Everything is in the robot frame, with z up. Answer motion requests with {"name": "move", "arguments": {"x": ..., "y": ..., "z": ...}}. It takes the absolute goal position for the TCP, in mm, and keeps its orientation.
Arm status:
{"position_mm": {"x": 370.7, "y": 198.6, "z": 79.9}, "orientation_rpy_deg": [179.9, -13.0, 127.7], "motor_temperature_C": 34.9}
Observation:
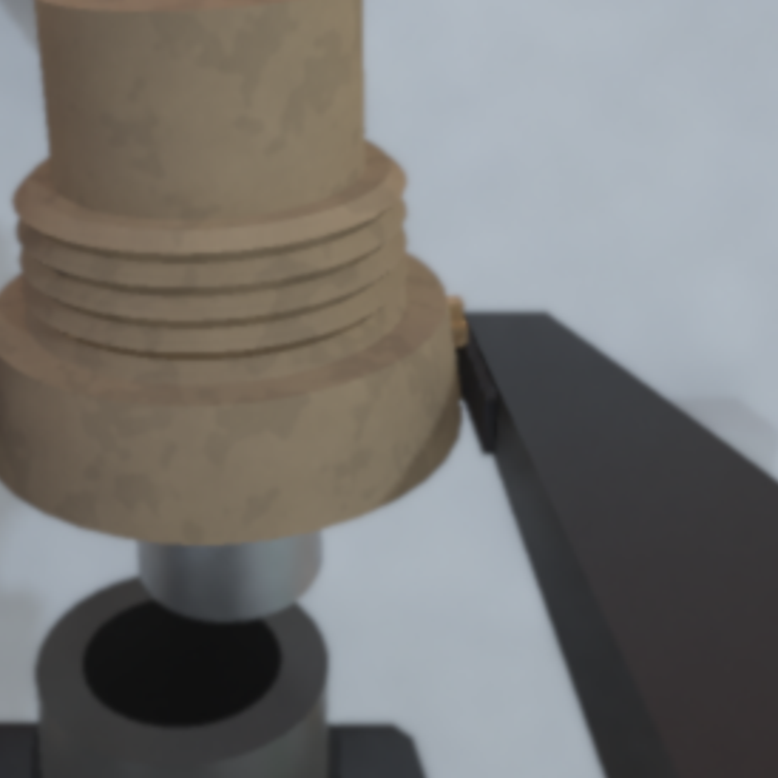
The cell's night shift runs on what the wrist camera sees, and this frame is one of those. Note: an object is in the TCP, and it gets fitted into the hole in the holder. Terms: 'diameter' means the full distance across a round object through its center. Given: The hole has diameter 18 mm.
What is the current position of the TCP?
{"x": 370.7, "y": 198.6, "z": 79.9}

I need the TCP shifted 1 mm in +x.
{"name": "move", "arguments": {"x": 371.7, "y": 198.6, "z": 79.9}}
